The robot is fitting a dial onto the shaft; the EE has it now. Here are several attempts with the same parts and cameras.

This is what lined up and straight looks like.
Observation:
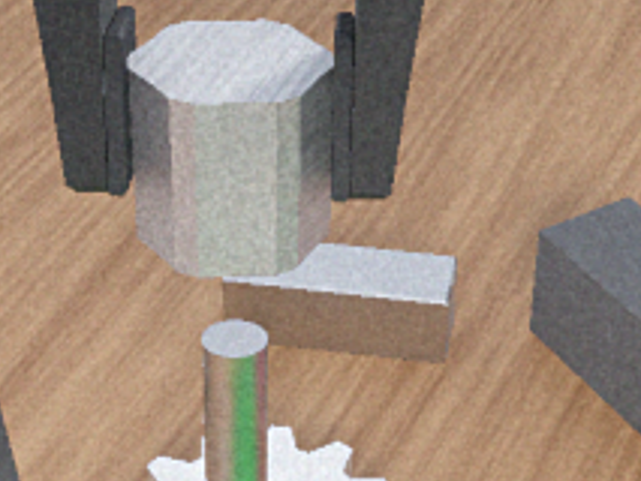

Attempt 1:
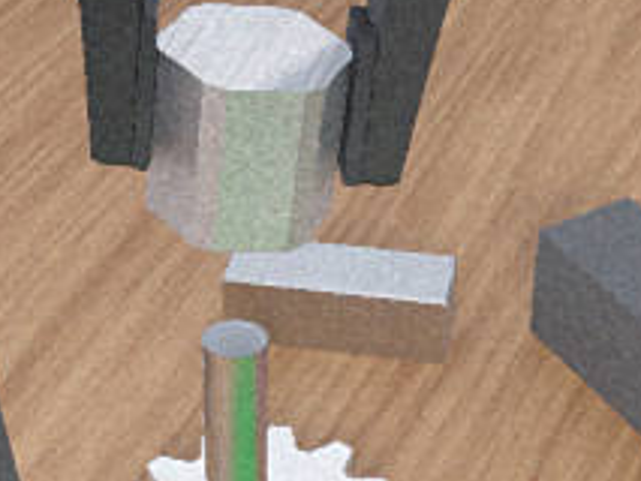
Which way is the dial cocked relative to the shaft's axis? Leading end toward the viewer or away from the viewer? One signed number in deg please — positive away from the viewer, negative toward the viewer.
2.2
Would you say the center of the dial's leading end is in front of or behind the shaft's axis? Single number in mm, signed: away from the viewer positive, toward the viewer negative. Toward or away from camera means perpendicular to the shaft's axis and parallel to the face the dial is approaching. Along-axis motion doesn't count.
10.5
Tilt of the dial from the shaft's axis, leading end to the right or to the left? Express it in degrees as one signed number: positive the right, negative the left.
-5.6
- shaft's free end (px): [234, 338]
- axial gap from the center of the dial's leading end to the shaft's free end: 12.8 mm

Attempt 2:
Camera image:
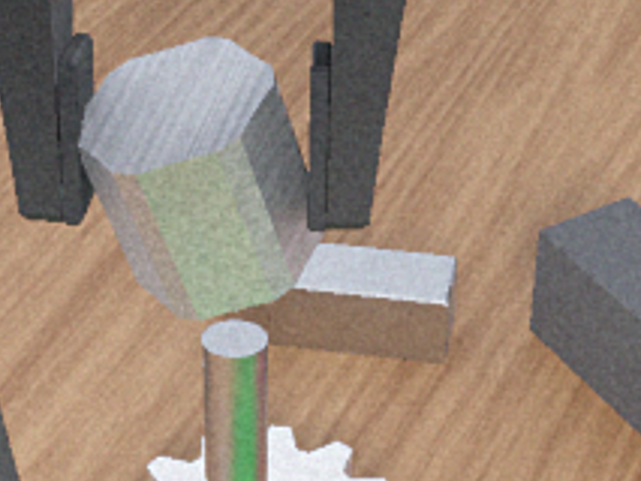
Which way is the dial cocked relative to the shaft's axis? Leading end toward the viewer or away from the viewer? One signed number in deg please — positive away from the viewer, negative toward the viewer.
9.4
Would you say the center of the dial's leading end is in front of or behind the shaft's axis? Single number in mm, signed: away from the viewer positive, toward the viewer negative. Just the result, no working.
-4.7
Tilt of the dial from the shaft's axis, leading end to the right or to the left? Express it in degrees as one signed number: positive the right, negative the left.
16.6
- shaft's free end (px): [234, 338]
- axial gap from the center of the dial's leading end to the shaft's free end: 15.3 mm
